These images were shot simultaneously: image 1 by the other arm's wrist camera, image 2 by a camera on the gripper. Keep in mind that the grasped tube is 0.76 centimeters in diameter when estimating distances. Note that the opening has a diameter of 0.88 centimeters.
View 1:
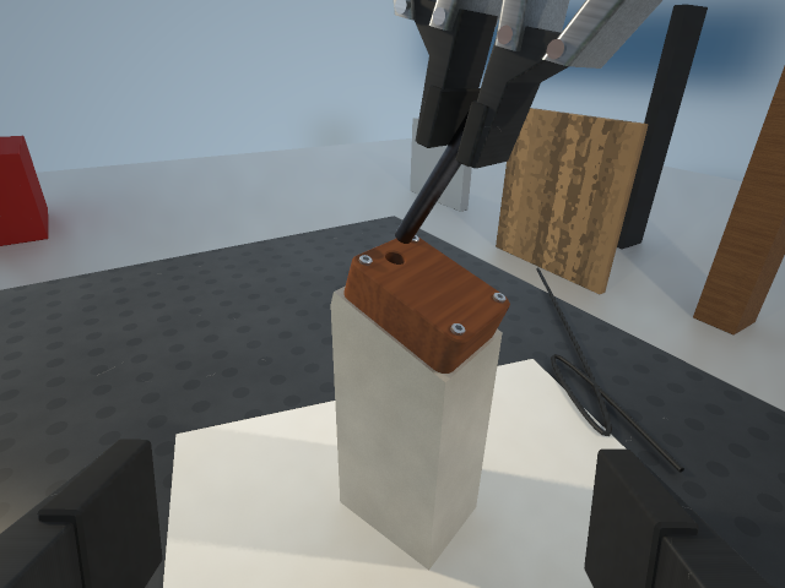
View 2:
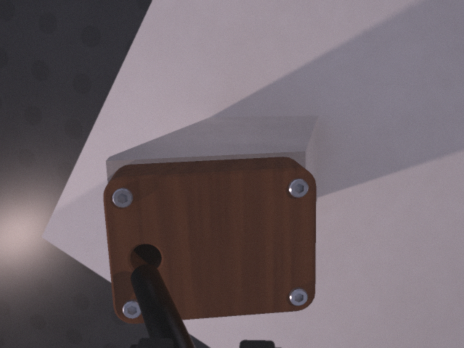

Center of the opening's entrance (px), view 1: [395, 257]
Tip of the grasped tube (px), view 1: [403, 236]
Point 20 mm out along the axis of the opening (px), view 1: [408, 218]
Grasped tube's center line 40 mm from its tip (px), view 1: [449, 162]
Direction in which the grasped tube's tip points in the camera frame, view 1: [-0.40, 0.58, 0.71]
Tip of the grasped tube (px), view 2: [145, 277]
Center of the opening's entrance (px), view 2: [145, 259]
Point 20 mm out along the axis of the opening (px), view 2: [139, 291]
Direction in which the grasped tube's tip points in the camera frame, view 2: [-0.33, -0.25, 0.91]
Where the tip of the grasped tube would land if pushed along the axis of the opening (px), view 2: [148, 260]
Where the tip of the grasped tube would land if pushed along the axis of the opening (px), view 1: [396, 258]
